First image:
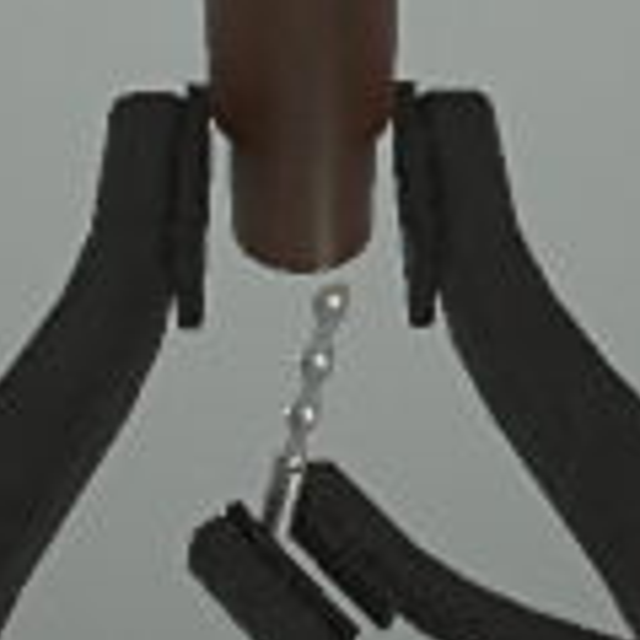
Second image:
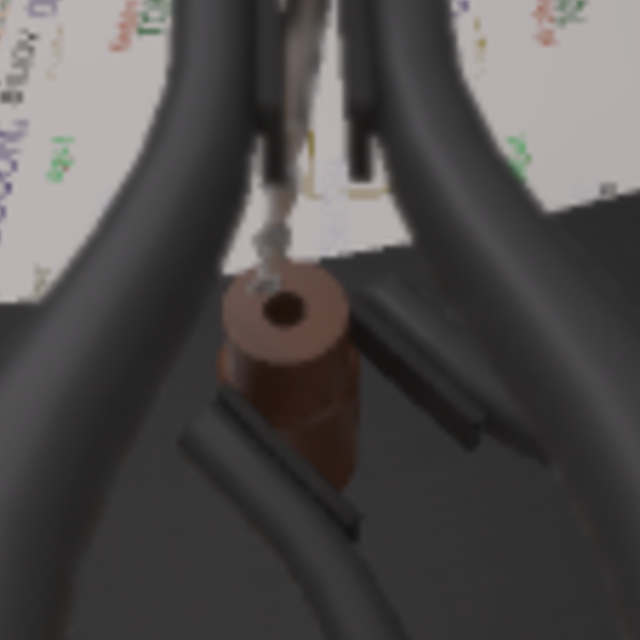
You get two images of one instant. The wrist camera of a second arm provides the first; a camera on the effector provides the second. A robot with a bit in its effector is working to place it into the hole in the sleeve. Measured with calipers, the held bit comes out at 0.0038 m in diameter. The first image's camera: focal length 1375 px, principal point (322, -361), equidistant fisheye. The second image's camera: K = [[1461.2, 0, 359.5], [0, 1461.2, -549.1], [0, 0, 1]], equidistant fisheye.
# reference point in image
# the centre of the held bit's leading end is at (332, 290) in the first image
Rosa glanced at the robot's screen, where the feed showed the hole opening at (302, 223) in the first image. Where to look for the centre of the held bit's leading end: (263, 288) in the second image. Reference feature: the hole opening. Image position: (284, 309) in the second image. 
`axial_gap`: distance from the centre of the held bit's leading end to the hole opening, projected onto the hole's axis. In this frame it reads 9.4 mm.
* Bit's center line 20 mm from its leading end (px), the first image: (303, 408)
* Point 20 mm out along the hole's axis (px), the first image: (303, 353)
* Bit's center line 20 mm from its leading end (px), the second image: (281, 174)
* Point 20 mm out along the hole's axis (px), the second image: (279, 219)
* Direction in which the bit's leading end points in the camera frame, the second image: [-0.13, 0.91, 0.39]
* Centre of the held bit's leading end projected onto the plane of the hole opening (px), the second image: (267, 327)
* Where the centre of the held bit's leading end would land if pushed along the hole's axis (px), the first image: (333, 226)

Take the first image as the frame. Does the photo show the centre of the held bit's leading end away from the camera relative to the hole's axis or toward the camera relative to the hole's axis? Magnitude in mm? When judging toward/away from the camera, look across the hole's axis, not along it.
0.4 mm toward

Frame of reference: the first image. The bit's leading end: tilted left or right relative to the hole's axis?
Right

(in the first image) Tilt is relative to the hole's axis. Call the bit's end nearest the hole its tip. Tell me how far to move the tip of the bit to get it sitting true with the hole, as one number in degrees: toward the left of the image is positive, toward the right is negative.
9°

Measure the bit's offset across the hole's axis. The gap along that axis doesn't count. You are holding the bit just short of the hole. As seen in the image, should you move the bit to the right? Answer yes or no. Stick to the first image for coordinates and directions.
No

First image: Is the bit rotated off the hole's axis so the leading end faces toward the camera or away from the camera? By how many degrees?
1° away

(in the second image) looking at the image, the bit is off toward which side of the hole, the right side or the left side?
the left side

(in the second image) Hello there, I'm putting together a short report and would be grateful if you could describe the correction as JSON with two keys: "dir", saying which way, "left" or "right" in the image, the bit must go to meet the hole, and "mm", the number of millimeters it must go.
{"dir": "right", "mm": 2.1}
